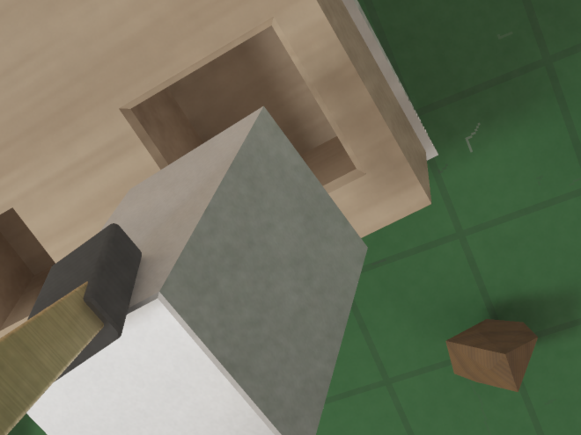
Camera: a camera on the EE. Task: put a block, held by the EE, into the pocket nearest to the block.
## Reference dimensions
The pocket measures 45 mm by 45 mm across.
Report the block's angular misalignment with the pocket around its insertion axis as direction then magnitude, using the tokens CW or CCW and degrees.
CCW 5

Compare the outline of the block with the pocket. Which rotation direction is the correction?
Clockwise

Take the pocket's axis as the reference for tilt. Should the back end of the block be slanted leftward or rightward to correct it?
It should be slanted rightward.

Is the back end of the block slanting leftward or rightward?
It slants leftward.

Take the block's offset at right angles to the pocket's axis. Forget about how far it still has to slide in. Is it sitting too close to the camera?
No

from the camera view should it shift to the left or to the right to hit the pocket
to the left

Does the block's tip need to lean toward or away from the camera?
It needs to lean away from the camera.

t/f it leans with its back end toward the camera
false
